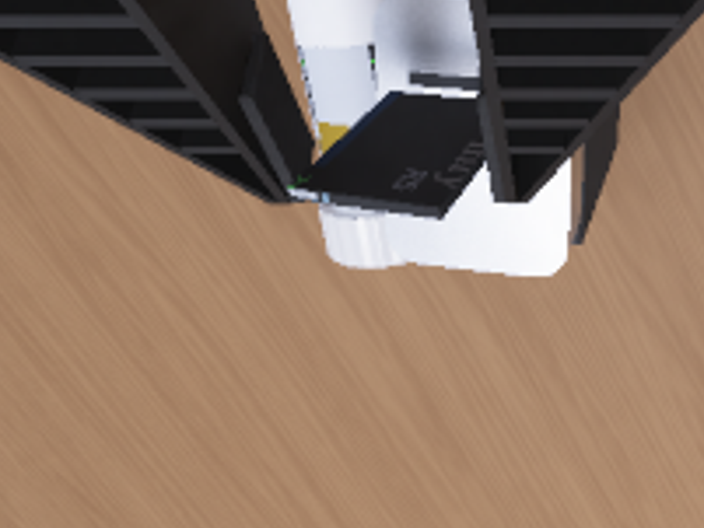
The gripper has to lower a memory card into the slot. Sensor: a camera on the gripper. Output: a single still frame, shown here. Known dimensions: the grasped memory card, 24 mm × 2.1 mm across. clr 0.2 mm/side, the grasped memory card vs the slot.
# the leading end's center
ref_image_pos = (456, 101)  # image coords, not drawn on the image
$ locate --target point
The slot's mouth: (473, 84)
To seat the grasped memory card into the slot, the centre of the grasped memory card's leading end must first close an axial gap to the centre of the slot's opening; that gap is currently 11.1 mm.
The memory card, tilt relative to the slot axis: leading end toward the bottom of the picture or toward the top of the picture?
Up

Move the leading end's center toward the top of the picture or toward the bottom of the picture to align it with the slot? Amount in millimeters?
Up, 0.1 mm

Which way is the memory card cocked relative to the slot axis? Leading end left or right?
Right

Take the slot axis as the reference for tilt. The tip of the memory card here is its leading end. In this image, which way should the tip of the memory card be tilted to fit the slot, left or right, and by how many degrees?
Left, 9 degrees

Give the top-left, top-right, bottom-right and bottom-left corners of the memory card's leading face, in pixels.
(391, 89), (522, 102), (523, 114), (393, 101)

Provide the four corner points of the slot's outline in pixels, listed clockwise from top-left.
(407, 71), (540, 83), (540, 97), (407, 85)

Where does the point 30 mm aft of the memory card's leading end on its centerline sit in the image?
(369, 196)

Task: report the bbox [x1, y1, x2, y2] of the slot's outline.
[407, 71, 540, 97]

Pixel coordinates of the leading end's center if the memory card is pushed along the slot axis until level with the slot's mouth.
(473, 84)
